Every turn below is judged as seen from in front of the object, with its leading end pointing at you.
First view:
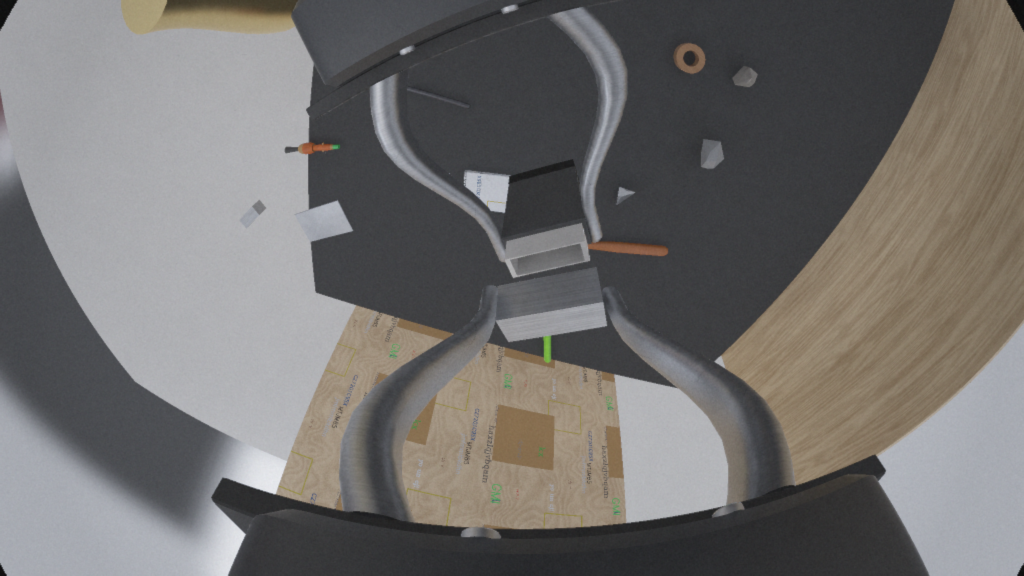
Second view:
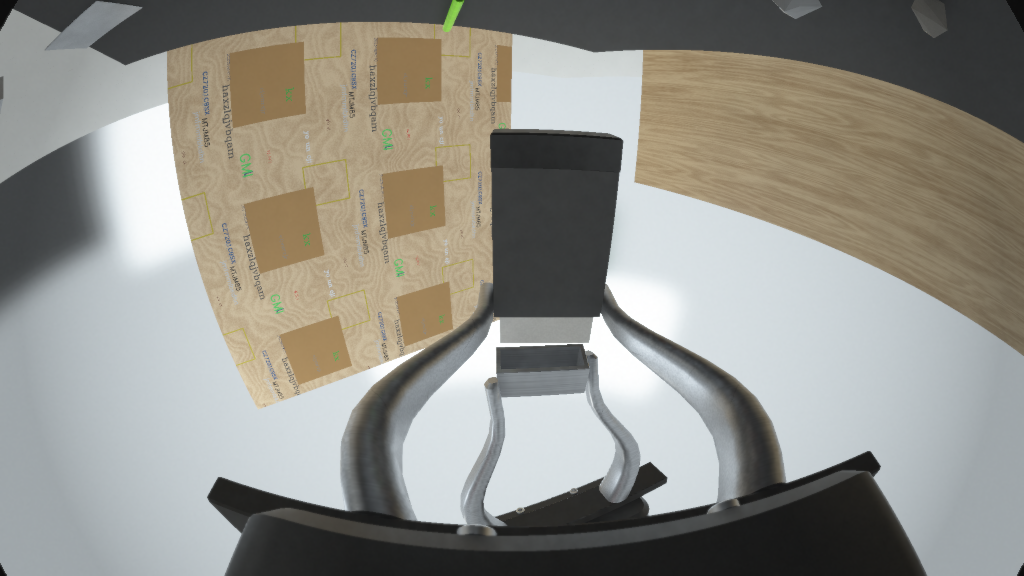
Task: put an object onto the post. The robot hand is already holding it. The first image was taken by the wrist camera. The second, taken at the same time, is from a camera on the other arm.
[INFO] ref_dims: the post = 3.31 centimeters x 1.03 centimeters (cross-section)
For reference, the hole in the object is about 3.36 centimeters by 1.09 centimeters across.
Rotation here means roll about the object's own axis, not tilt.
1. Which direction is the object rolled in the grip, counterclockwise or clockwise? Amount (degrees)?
17° clockwise
